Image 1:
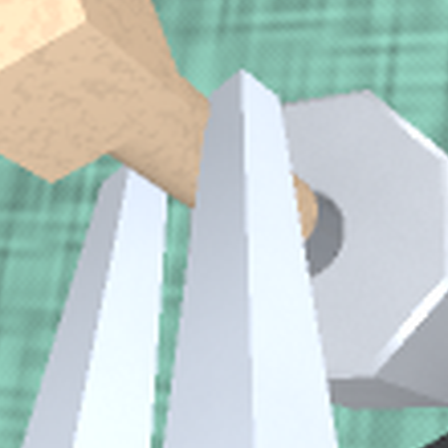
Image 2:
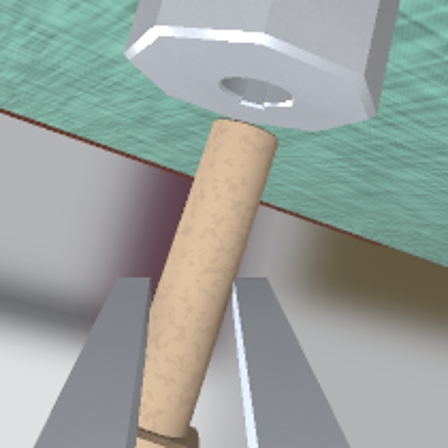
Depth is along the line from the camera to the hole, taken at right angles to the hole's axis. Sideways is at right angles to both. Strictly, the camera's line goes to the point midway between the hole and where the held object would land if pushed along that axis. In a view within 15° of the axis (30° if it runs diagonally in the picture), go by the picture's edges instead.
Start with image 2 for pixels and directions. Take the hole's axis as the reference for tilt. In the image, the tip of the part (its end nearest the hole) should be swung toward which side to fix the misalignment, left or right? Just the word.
left
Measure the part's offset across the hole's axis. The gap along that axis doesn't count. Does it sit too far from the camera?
Yes.
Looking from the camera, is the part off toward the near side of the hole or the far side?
Far side
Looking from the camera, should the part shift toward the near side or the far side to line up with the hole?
Near side
